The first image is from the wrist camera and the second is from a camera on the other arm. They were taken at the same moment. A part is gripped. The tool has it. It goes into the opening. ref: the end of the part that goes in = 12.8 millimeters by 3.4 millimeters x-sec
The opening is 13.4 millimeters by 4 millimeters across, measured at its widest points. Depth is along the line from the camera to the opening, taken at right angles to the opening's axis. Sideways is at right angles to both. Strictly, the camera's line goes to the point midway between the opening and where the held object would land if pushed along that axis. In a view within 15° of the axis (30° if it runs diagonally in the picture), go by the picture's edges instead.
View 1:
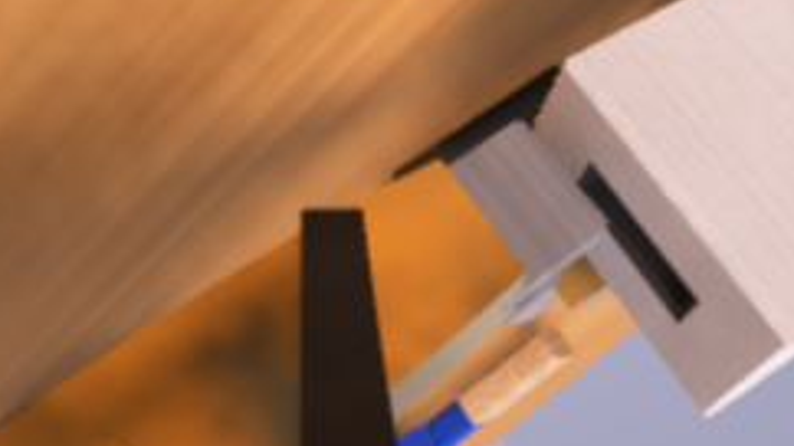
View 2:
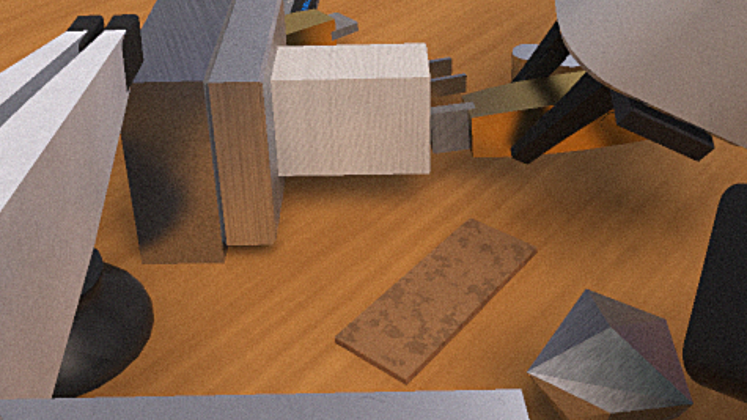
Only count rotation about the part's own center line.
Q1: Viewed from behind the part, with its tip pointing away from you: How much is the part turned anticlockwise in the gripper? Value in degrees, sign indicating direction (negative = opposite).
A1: -15
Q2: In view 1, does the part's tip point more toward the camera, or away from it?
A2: Away
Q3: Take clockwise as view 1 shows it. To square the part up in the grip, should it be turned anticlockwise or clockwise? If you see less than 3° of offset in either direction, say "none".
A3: Anticlockwise
